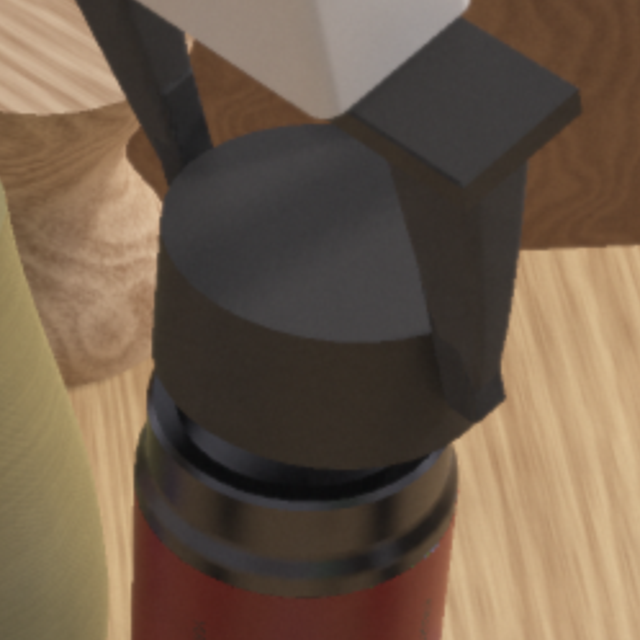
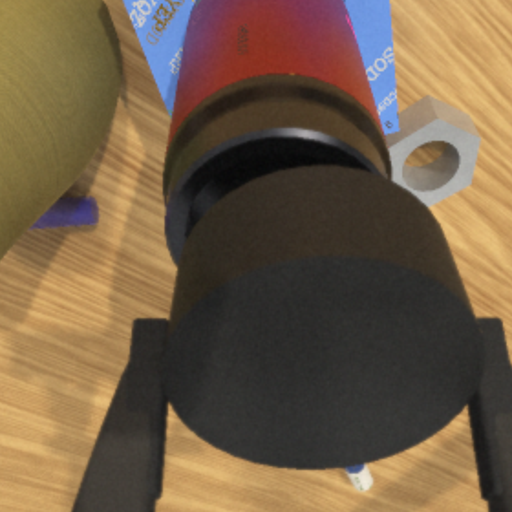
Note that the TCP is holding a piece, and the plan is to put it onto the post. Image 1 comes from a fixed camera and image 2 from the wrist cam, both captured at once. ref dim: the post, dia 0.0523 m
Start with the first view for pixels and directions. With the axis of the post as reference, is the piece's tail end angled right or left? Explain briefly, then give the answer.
Leading end at (324, 354)
20 mm back along its center line: (335, 259)
If it were straight, that would be at (330, 264)
The difference has a component of 4.1 px right
At about 6.25 px/mm, that's 4.1 / 6.25 = 0.7 mm
Its tail end leans asin(0.7 / 20) = 2° that way, so its leading end points left
Answer: Right
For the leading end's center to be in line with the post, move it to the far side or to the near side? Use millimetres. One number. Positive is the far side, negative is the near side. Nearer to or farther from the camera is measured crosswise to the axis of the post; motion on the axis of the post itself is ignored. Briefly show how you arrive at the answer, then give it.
The first view: leading end at (324, 354), post at (300, 396)
The second view: leading end at (311, 290), post at (279, 240)
Let g be the gap along the axis, d the offset away from the first view's camera, and s the offset to the right in the first view
s ≈ 3.5 mm
In the first view it looks 7.1 mm out along the axis: 0.72 g + 0.69 d = 7.1
In the second view it looks 11.0 mm out along the axis: 0.63 g - 0.6 d - 0.5 s = 11.0
Solving: g = 15.1 mm, d = -5.4 mm
Answer: 5.4
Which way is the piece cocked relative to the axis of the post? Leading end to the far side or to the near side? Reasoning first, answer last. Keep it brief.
Leading end at (324, 354)
20 mm back along its center line: (335, 259)
If it were straight, that would be at (330, 264)
The difference has a component of 5.0 px to the far side
At about 4.09 px/mm, that's 5.0 / 4.09 = 1.2 mm
Its tail end leans asin(1.2 / 20) = 3° that way, so its leading end points to the near side
Answer: Near side
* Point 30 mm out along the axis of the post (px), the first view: (309, 264)
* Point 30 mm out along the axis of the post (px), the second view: (285, 338)
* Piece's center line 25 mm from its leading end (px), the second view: (319, 379)
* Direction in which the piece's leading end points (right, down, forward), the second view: [0.01, -0.74, 0.68]
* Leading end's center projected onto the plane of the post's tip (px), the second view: (306, 245)
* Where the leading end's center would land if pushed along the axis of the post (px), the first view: (319, 420)
